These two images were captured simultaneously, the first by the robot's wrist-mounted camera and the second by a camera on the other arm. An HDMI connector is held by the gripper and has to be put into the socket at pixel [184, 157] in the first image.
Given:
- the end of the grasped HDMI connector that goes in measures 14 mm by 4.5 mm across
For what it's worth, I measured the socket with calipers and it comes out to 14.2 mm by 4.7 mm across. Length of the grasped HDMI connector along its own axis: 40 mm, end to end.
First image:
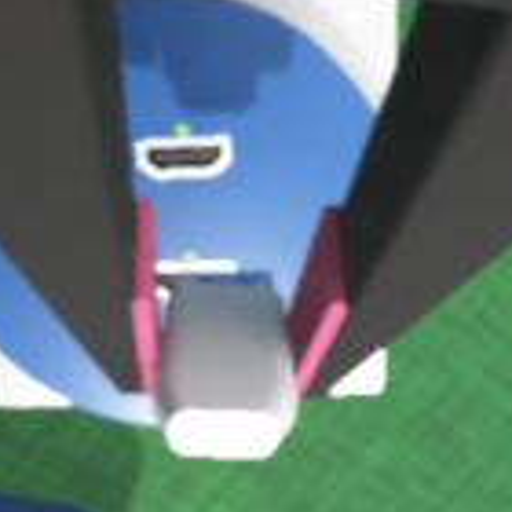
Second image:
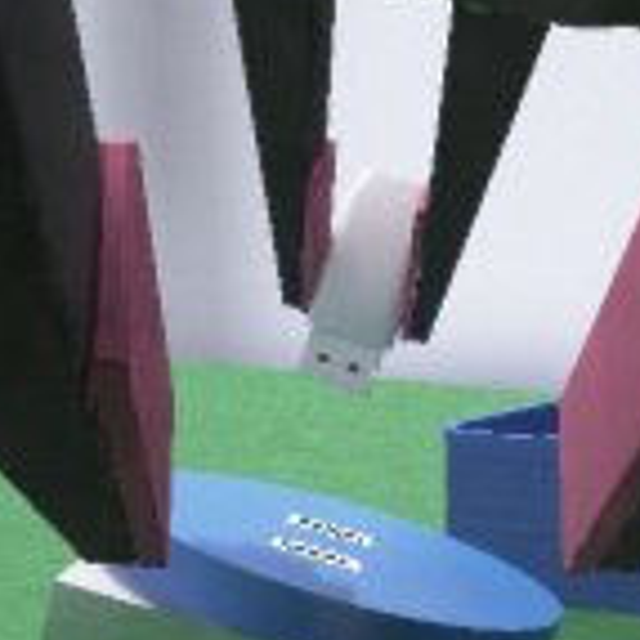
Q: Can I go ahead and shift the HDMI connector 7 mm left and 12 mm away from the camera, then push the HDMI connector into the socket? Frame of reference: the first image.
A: No. That move goes the wrong way. Roll the HDMI connector 4 degrees counterclockwise, as seen from its rear end. Shift the HDMI connector 7 mm left and 12 mm towards the camera. Then slide it straight in.
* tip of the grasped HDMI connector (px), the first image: x=225, y=282
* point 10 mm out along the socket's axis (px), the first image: x=182, y=173
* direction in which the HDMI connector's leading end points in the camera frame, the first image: [0.04, -0.55, 0.83]
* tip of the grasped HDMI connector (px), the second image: x=333, y=383
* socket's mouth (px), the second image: x=316, y=553
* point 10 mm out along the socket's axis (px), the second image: x=331, y=502
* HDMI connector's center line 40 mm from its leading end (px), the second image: x=398, y=180
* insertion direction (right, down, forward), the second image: [-0.27, 0.93, 0.23]
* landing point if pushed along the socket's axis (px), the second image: x=291, y=531
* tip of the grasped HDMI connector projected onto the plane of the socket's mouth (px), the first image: x=222, y=217

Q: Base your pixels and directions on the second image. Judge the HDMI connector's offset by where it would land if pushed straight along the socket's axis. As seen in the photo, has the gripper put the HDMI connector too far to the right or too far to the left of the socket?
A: It has put it too far to the left.

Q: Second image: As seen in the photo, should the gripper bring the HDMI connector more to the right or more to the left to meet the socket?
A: It should bring it more to the right.
